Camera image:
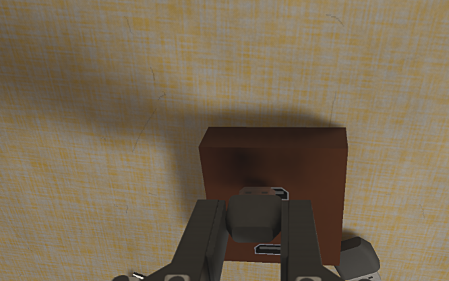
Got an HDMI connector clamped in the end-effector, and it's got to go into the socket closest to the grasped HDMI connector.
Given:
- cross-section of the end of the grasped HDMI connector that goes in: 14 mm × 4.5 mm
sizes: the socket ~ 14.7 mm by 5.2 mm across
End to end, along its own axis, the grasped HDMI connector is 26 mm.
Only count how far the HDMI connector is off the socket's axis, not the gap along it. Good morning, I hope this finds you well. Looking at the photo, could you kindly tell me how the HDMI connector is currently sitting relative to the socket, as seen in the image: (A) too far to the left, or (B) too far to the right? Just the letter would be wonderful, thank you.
A

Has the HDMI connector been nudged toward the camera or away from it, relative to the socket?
Toward it

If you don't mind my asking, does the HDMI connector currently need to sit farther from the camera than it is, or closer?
farther

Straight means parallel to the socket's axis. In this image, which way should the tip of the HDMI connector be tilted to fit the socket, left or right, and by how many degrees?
Right, 3 degrees

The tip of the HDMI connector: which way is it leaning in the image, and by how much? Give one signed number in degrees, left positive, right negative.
3°

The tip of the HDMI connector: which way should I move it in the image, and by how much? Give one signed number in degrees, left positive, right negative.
-3°
